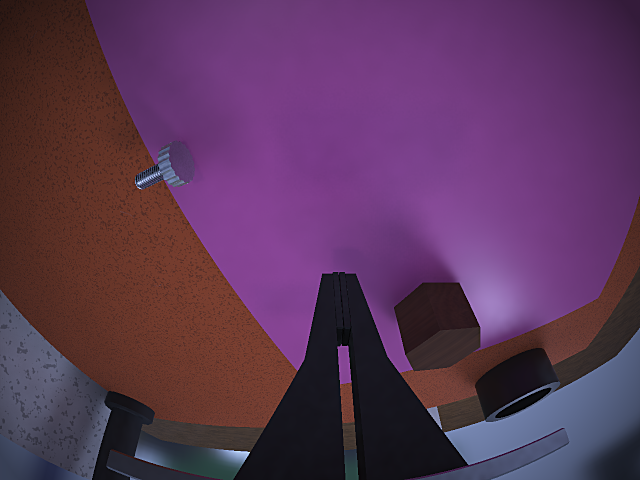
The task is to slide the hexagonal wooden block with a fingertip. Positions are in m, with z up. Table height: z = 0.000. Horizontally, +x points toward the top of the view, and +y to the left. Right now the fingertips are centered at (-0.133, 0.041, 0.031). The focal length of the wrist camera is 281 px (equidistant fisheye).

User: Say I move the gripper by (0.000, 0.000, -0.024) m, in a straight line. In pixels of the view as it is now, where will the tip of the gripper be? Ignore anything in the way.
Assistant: (334, 246)

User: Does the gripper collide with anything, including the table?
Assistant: No
